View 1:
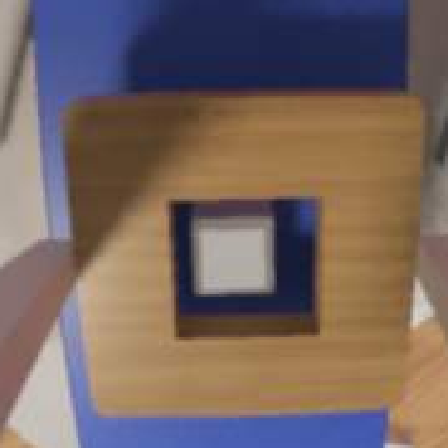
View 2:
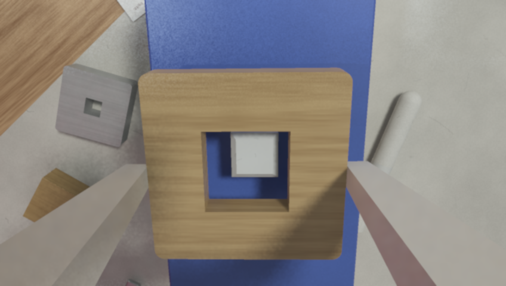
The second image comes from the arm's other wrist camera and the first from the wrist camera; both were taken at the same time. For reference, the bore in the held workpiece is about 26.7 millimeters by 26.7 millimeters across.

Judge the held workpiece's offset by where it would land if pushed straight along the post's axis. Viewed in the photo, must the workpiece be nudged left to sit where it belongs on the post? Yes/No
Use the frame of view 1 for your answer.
Yes
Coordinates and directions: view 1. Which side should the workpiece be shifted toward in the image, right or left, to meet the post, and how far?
Left, 2.4 mm
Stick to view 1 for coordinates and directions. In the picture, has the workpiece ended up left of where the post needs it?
No
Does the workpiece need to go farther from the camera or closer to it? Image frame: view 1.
Farther from the camera, by 1.7 mm.
